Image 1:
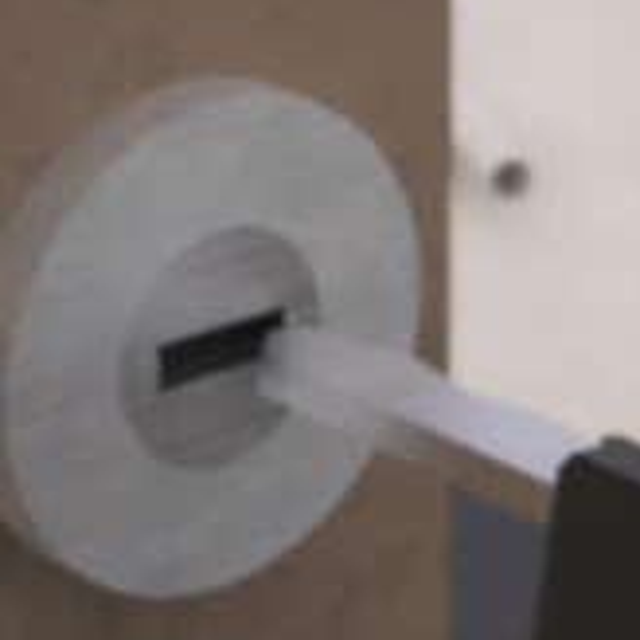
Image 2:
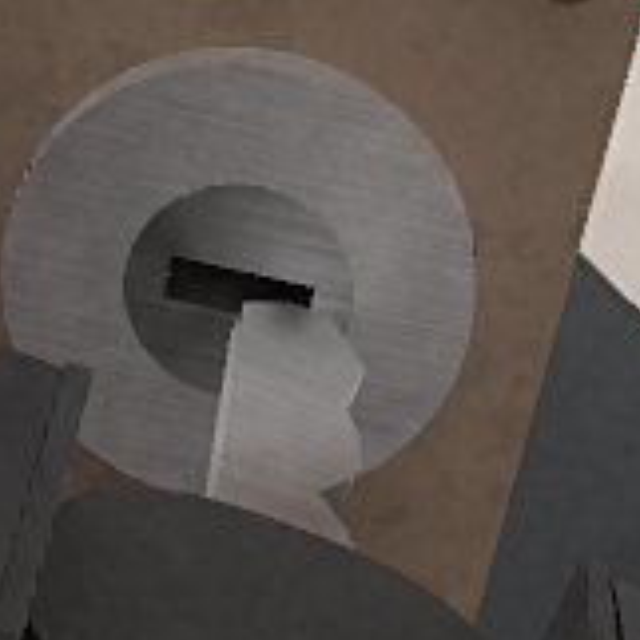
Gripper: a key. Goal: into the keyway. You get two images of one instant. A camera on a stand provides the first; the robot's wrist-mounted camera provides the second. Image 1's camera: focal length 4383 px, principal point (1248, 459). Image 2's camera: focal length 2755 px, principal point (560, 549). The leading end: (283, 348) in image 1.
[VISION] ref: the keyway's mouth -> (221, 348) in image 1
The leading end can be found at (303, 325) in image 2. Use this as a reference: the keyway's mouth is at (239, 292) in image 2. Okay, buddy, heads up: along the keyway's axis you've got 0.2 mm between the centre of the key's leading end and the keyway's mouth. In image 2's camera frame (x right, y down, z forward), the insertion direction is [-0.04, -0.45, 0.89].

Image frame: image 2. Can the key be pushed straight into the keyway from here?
No. Twist the key 10 deg anticlockwise, as seen from its rear end. Shift the key 0.0044 m to the left and 0.0016 m nearer to the camera. Then slide it straight in.
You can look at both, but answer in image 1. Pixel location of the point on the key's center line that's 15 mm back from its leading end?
(459, 428)
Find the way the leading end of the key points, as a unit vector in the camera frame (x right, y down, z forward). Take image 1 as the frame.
[-0.78, -0.31, 0.54]
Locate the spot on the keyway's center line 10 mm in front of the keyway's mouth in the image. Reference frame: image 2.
(229, 352)
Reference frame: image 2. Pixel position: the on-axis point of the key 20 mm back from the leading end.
(291, 456)
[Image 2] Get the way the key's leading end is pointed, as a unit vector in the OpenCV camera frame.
[-0.05, -0.45, 0.89]
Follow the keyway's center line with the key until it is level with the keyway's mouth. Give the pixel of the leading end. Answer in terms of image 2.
(303, 324)
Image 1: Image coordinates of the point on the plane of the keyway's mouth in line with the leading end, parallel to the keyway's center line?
(282, 348)
